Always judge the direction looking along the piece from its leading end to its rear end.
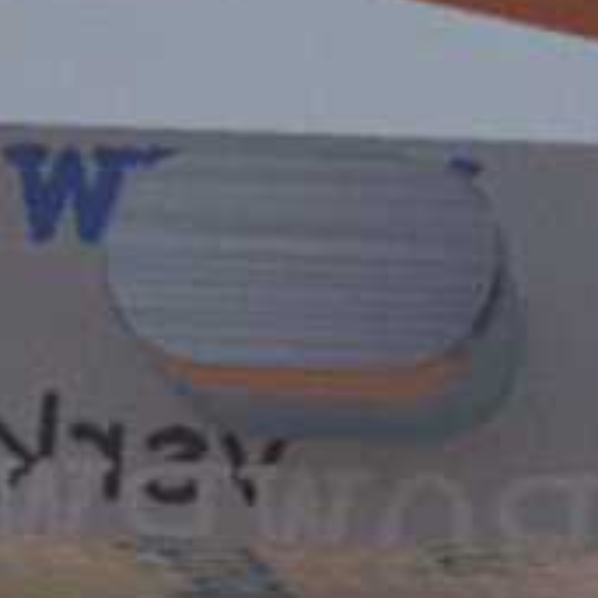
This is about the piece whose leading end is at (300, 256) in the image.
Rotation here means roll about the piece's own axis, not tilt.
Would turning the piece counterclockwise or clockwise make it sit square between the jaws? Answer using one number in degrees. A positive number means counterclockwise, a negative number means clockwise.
-13

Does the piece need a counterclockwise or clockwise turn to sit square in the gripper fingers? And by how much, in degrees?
13° clockwise
